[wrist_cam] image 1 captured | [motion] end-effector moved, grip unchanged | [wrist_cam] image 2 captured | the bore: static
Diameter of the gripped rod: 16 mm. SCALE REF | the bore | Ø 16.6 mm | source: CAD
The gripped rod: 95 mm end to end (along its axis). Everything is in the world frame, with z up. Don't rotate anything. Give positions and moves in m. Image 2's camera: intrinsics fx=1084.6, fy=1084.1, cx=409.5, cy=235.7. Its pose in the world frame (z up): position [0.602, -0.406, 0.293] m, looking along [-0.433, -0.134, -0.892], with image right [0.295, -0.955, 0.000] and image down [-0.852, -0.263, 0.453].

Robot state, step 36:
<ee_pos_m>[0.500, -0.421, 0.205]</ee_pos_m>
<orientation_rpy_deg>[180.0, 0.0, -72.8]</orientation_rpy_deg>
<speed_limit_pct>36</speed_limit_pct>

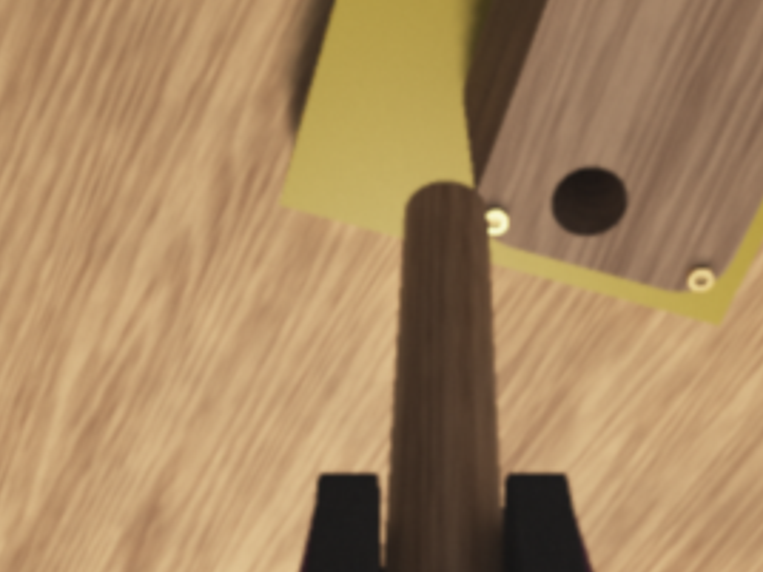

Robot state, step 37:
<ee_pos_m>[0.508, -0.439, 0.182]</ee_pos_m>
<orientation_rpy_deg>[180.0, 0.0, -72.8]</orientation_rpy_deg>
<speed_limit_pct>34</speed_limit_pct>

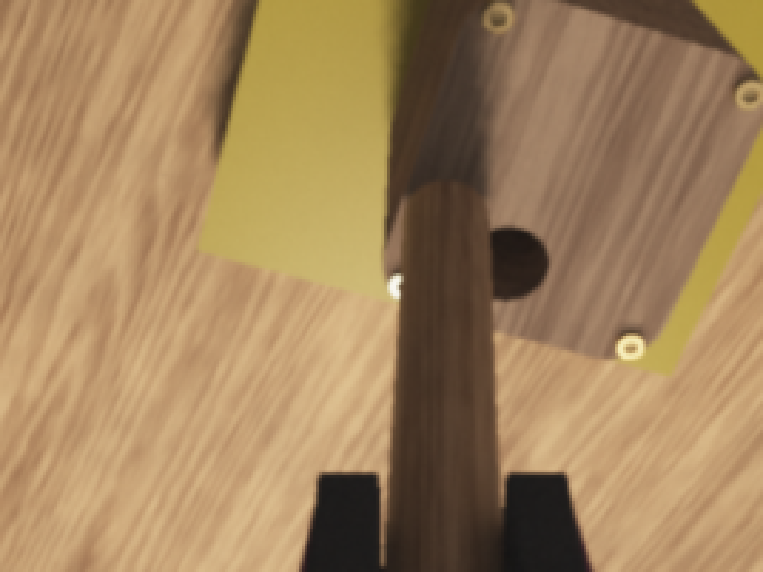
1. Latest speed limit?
34%
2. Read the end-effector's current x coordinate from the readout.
0.508 m
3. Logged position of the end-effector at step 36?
[0.500, -0.421, 0.205]
